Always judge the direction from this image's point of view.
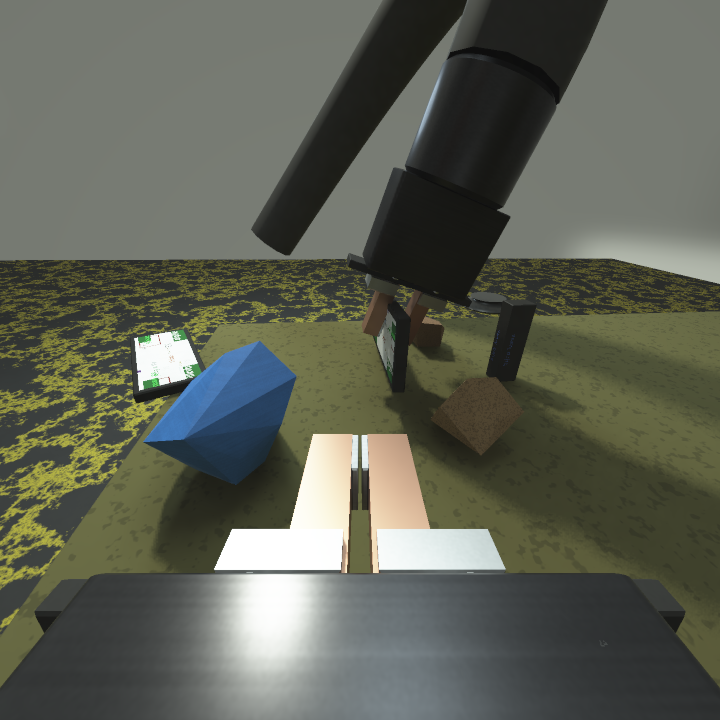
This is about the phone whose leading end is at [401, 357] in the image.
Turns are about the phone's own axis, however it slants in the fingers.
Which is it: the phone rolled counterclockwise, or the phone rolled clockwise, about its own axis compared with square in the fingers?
Counterclockwise
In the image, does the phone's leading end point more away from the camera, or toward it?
Toward
